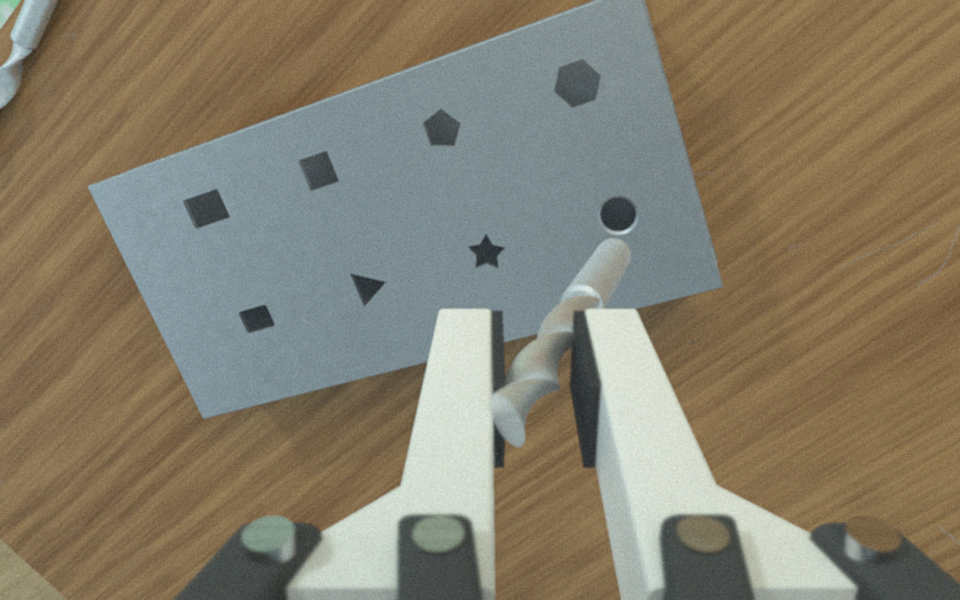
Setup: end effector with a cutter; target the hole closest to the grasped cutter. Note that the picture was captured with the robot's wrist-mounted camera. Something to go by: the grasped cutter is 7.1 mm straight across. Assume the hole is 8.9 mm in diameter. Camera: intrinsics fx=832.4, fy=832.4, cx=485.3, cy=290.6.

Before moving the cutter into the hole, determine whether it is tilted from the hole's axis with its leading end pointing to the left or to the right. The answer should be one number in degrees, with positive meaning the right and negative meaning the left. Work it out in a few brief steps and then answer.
Leading end at [614, 254]
50 mm back along its center line: [563, 333]
If it were straight, that would be at [600, 359]
The difference has a component of 40.3 px to the left
At about 6.75 px/mm, that's 40.3 / 6.75 = 6.0 mm
Its rear end leans asin(6.0 / 50) = 7° that way, so its leading end points to the right
So: 7
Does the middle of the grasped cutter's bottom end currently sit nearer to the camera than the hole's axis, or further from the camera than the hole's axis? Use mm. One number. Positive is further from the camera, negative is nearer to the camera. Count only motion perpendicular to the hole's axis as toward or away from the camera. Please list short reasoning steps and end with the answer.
Leading end at [614, 254], hole at [618, 215]
Gap along the axis ≈ 38.8 mm
Pushed straight in, it lands at [620, 205]
Its miss has a component of 10.3 px nearer to the camera
Scale that way ≈ 3.92 px/mm
Offset = 10.3 / 3.92 = 2.6 mm
So: -2.6
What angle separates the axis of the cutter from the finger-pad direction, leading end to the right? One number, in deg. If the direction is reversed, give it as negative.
17
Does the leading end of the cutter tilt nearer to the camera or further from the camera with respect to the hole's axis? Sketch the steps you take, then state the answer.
Leading end at [614, 254]
50 mm back along its center line: [563, 333]
If it were straight, that would be at [600, 359]
The difference has a component of 19.5 px nearer to the camera
At about 6.08 px/mm, that's 19.5 / 6.08 = 3.2 mm
Its rear end leans asin(3.2 / 50) = 4° that way, so its leading end points further from the camera
So: Further
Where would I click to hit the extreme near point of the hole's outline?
[620, 198]
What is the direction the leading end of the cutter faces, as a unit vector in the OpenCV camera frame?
[0.29, -0.28, 0.92]
